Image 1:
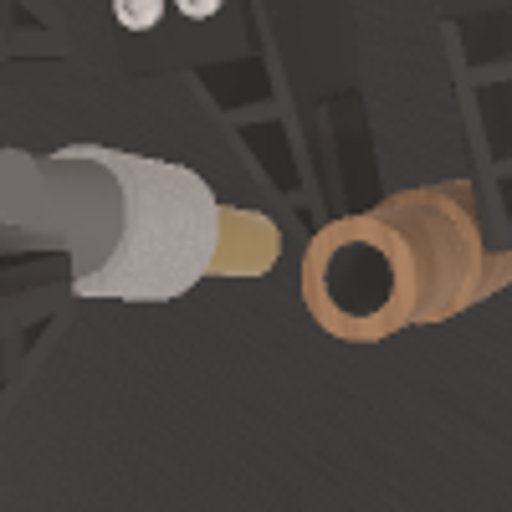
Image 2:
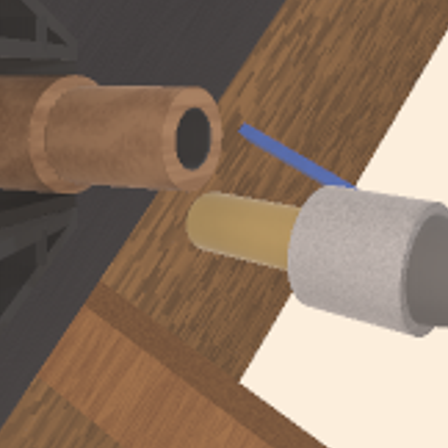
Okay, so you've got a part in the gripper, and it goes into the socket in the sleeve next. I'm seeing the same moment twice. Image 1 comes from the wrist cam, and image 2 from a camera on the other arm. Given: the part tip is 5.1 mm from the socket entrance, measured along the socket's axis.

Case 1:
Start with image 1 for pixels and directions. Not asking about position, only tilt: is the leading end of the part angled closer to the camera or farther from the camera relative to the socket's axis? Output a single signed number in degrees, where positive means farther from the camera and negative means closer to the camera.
-0.9

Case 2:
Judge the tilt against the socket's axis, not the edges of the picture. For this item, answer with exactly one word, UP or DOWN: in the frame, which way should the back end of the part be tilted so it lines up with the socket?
DOWN

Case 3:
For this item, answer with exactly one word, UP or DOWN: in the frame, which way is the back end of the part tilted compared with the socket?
UP

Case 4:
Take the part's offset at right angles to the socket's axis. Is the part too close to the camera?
No.
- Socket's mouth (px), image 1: (358, 279)
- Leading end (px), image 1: (255, 245)
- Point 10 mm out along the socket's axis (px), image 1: (320, 292)
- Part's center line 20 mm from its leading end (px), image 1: (143, 229)
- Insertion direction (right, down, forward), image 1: [0.26, 0.04, 0.96]
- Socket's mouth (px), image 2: (194, 138)
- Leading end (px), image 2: (204, 219)
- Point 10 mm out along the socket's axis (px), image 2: (262, 141)
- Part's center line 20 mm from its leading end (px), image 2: (345, 250)
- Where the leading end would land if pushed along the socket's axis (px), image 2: (168, 216)
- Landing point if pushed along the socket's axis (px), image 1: (276, 240)
